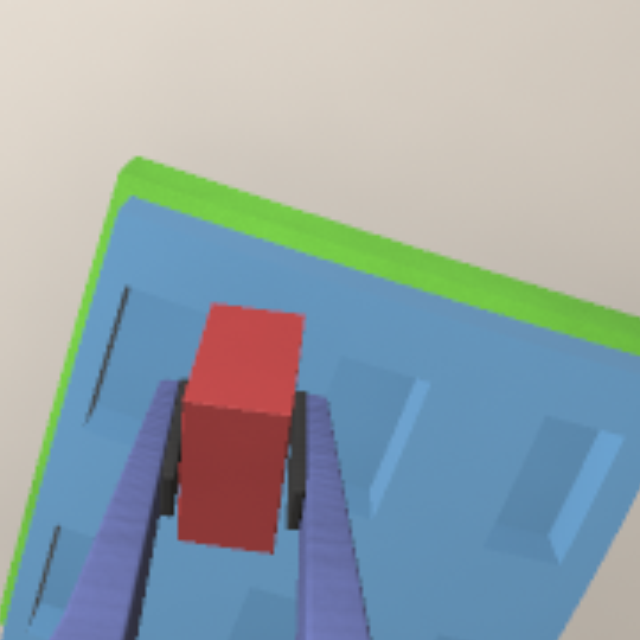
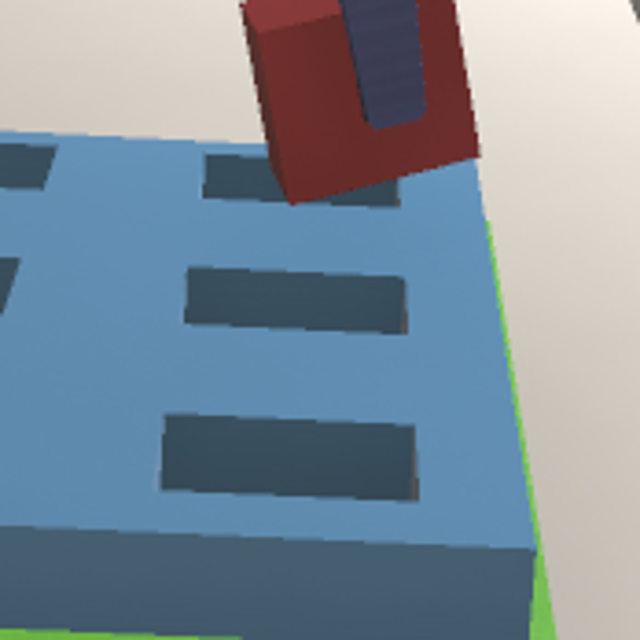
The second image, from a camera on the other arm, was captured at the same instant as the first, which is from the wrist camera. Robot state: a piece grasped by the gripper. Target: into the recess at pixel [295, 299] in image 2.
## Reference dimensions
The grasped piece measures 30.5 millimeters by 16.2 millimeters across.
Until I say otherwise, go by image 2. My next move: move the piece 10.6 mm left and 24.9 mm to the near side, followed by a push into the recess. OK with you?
Not yet. Tilt the piece's tail end 13 degrees right, pivoting on its leading end. Roll it 12 degrees clockwise, as seen from its tail end. Then make that move, and guide it straight in.
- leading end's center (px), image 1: [251, 379]
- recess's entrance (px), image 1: [357, 441]
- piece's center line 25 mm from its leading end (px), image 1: [232, 470]
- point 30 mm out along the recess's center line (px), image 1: [363, 520]
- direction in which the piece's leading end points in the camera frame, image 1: [0.10, -0.36, 0.93]
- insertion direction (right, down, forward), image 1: [0.04, -0.15, 0.99]
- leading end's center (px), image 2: [374, 162]
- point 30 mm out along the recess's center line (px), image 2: [306, 105]
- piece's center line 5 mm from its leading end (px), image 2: [369, 133]
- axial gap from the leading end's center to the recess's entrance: 11.5 mm
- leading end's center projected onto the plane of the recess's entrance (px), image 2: [369, 231]
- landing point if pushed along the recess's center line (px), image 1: [255, 355]
